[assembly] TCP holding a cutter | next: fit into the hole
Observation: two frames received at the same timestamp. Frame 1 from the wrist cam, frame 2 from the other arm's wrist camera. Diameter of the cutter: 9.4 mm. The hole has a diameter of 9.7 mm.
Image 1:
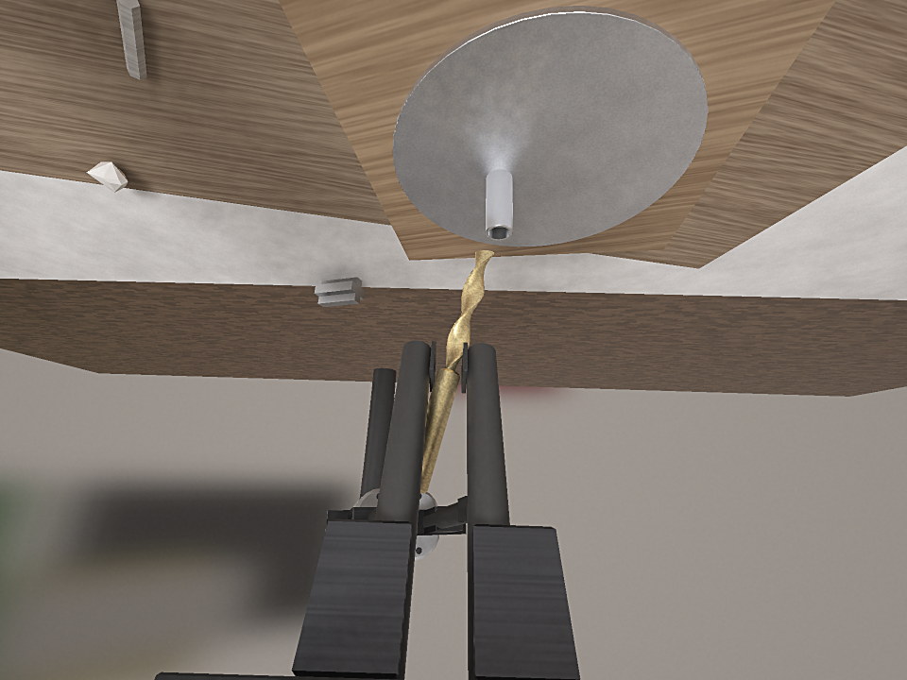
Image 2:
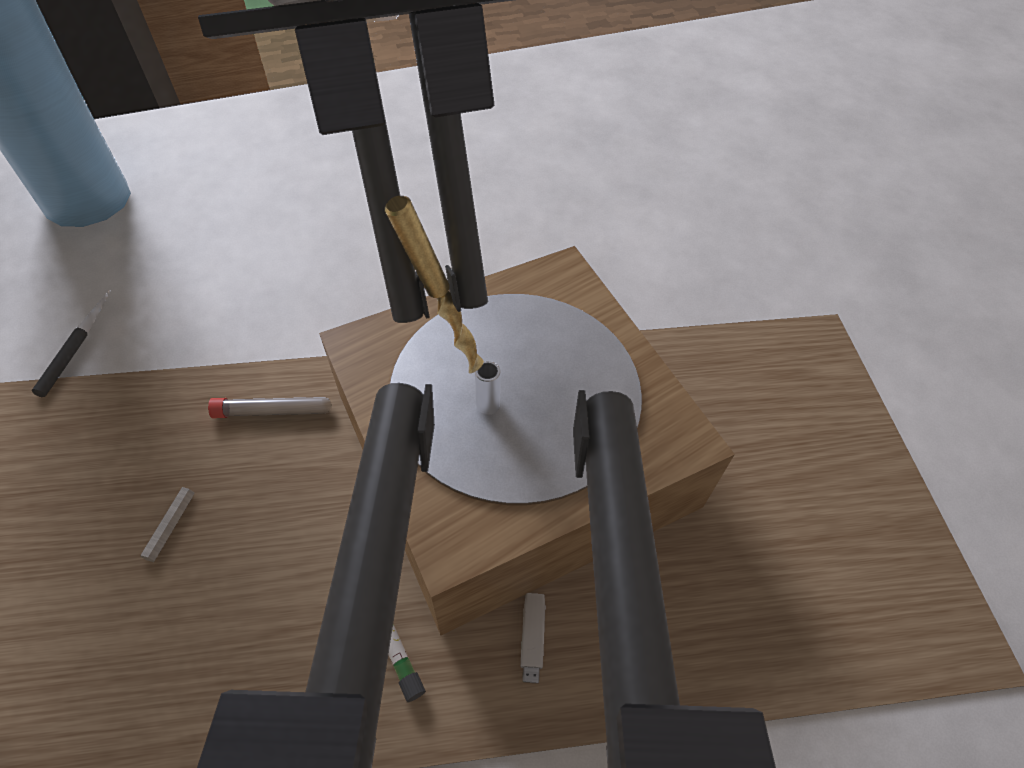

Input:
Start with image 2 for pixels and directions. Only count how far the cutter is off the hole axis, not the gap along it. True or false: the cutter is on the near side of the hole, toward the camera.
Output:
True
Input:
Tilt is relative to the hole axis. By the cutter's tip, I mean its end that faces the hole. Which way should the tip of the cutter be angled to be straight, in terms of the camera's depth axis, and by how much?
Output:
Toward the camera, 3°
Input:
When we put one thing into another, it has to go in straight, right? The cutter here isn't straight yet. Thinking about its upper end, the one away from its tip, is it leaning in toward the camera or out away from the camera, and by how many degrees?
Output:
In toward the camera, 3 degrees.
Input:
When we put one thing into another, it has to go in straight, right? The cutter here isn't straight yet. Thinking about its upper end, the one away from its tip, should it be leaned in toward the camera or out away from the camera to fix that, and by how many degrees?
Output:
Out away from the camera, 3 degrees.
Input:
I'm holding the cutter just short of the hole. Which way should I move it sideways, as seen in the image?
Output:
Right.
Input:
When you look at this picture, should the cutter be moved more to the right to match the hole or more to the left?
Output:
right
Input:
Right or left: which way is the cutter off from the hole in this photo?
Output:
It's off to the left.
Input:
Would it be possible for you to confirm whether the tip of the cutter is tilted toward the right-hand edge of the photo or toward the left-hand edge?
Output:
It is tilted toward the right-hand edge.
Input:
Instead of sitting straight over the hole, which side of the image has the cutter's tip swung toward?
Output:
Right
